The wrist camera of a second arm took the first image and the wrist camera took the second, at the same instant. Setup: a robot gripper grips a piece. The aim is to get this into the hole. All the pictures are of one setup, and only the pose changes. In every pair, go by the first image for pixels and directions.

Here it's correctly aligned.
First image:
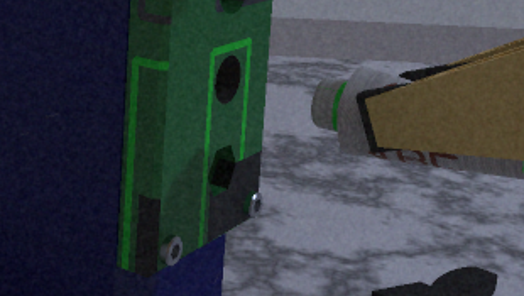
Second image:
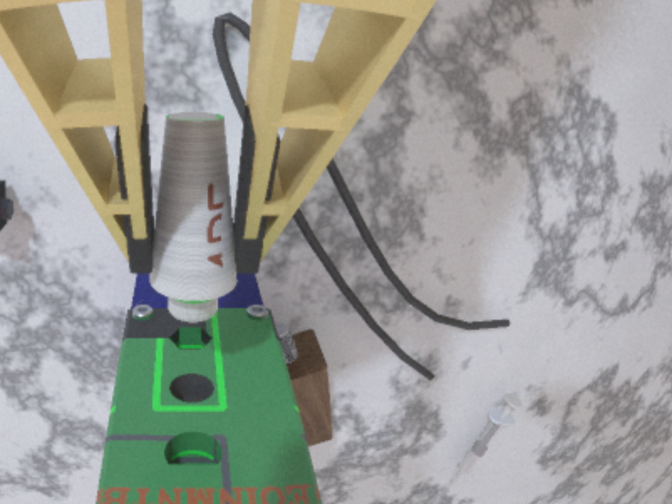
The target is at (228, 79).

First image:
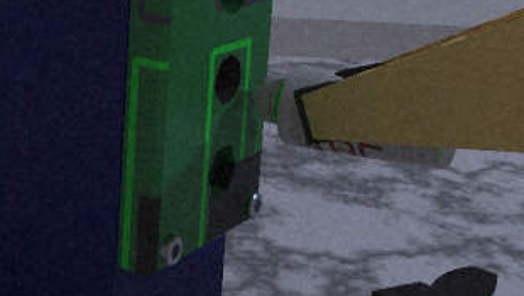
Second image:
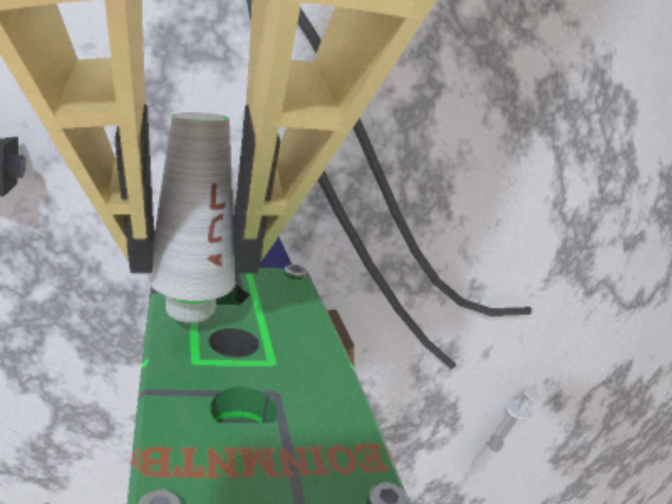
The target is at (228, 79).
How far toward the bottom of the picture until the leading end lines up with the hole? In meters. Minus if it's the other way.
-0.002
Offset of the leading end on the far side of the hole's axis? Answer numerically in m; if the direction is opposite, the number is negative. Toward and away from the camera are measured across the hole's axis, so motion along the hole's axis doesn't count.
+0.011
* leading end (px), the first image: (267, 97)

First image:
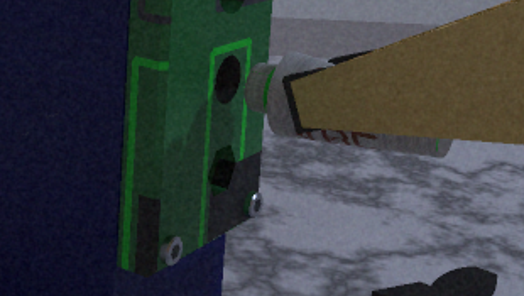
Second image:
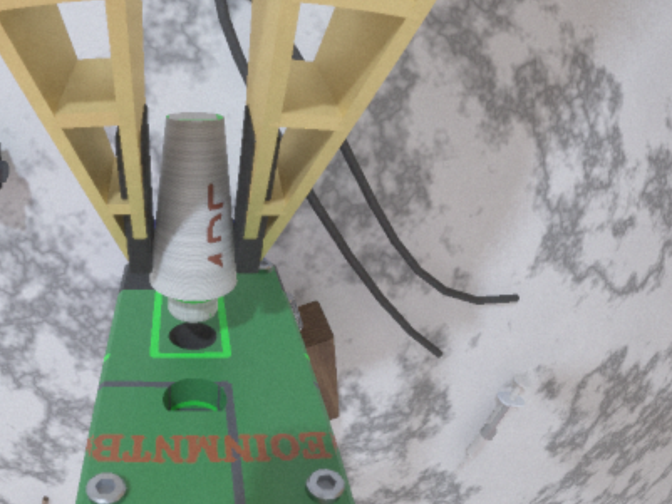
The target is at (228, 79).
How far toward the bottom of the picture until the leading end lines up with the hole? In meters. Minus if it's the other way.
0.000
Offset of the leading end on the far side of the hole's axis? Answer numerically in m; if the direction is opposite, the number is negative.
0.000
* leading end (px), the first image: (256, 86)

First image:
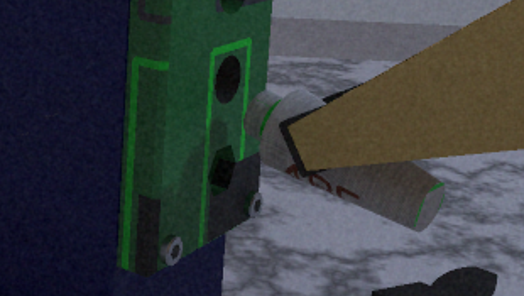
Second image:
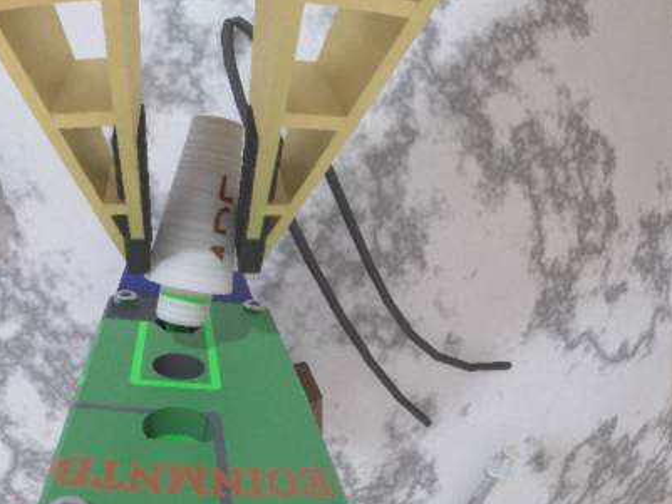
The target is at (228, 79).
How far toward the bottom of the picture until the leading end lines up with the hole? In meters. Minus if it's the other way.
-0.006
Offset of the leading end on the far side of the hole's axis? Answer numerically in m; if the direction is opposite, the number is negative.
+0.002
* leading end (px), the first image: (258, 111)
